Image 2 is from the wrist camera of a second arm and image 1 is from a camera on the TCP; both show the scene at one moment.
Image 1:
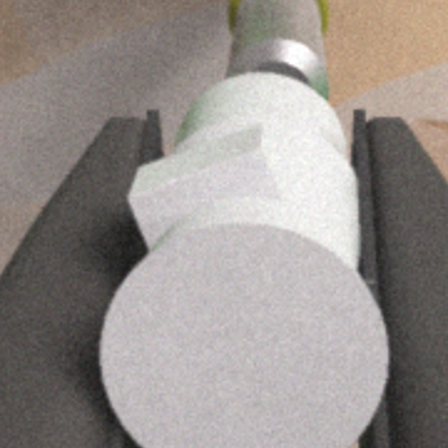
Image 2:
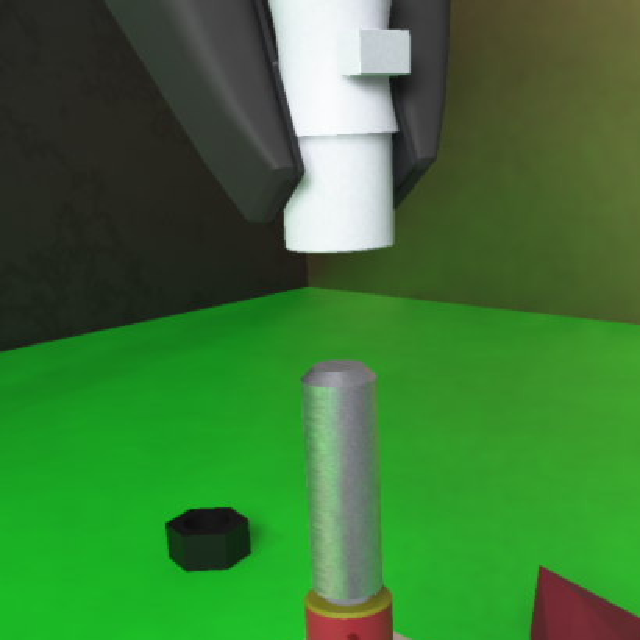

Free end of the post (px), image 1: (276, 95)
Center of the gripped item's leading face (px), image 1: (260, 154)
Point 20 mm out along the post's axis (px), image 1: (275, 156)
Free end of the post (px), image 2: (337, 365)
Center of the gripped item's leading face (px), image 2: (340, 246)
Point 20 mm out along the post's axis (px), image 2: (332, 236)
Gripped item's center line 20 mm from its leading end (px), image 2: (334, 107)
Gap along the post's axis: 18.3 mm
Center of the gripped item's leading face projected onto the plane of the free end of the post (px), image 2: (344, 363)
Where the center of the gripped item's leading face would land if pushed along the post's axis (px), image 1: (264, 98)

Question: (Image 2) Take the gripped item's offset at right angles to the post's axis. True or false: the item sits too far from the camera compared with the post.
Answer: True

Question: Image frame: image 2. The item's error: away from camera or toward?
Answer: Away from the camera.

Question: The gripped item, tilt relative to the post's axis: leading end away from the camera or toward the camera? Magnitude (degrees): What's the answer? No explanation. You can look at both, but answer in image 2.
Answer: 1° toward

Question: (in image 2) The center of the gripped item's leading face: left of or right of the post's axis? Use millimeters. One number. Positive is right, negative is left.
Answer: 1.1
